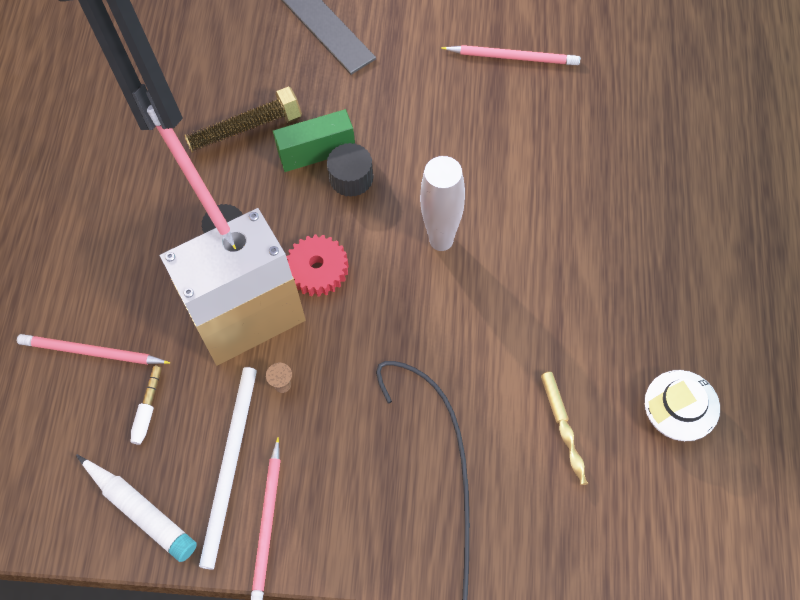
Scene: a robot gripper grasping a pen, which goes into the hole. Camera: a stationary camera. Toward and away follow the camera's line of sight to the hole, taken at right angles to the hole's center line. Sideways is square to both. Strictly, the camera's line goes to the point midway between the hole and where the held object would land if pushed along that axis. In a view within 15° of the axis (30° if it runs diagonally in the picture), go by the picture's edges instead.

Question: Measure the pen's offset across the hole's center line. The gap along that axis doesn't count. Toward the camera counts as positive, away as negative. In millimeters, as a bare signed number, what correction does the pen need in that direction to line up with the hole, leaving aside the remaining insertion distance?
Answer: -5.9
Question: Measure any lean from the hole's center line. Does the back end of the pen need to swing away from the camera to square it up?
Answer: No
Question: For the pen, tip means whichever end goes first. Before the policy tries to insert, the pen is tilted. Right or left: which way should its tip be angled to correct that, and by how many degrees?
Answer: Left, 7 degrees
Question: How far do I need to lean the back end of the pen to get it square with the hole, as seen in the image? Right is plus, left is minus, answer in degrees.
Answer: 7°
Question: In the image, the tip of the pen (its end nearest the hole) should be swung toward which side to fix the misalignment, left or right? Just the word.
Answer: left
